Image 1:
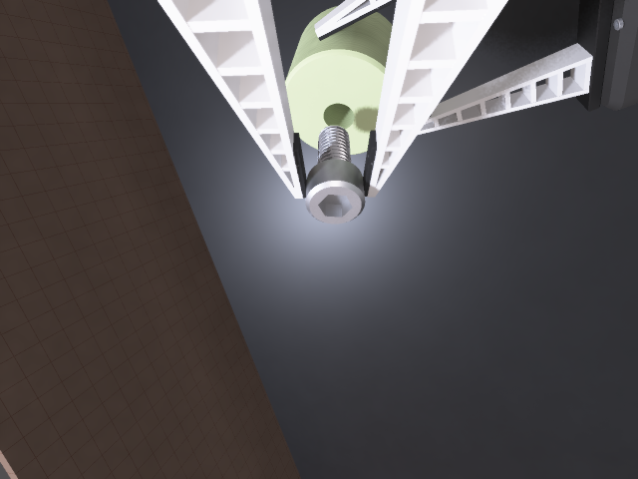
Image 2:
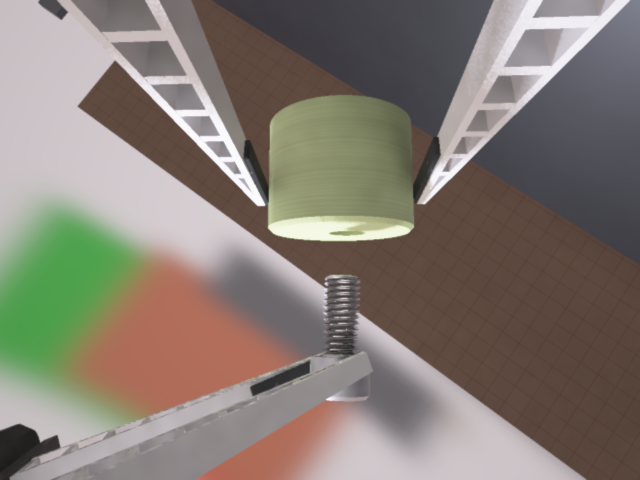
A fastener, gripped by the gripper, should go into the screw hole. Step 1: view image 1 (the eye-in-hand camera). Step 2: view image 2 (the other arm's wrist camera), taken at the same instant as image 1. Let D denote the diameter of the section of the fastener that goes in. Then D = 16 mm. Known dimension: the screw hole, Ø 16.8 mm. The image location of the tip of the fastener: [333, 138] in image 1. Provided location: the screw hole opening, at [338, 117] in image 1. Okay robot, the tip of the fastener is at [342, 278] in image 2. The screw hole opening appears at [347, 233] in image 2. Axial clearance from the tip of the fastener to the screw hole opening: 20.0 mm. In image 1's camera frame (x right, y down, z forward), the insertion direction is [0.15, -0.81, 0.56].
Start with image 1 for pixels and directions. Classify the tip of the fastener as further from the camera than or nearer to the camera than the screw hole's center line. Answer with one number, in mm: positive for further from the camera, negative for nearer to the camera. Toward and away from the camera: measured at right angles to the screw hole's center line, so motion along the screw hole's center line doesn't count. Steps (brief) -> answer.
Image 1: tip at [333, 138], screw hole at [338, 117]
Image 2: tip at [342, 278], screw hole at [347, 233]
Let g be the gap along the axis, d the offset away from image 1's camera, and s the offset to the right in image 1
s ≈ -0.5 mm
In image 1 it looks 10.2 mm out along the axis: 0.6 g + 0.8 d = 10.2
In image 2 it looks 19.7 mm out along the axis: 0.99 g + 0.07 d - 0.11 s = 19.7
Solving: g = 20.0 mm, d = -2.3 mm
Answer: -2.3
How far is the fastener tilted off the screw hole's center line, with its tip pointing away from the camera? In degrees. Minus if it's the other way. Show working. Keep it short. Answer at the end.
If it were straight, the fastener would be seen about 40° from end-on
It's seen about 34° from end-on
Its tail end leans 40 - 34 = 6° nearer to the camera, so its tip points further from the camera
Answer: 6
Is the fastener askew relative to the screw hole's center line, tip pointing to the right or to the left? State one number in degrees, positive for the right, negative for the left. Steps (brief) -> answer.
Tip at [333, 138]
30 mm back along its center line: [334, 176]
If it were straight, that would be at [325, 181]
The difference has a component of 8.1 px to the right
At about 2.22 px/mm, that's 8.1 / 2.22 = 3.6 mm
Its tail end leans asin(3.6 / 30) = 7° that way, so its tip points to the left
Answer: -7
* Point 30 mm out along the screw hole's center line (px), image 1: [331, 155]
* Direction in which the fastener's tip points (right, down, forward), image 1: [0.01, -0.76, 0.65]
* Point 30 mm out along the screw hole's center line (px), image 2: [347, 300]
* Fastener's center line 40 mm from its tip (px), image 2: [339, 374]
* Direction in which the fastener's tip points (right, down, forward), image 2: [0.05, -0.96, 0.28]
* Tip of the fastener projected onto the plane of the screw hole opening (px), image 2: [342, 233]
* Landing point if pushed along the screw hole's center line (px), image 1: [338, 113]
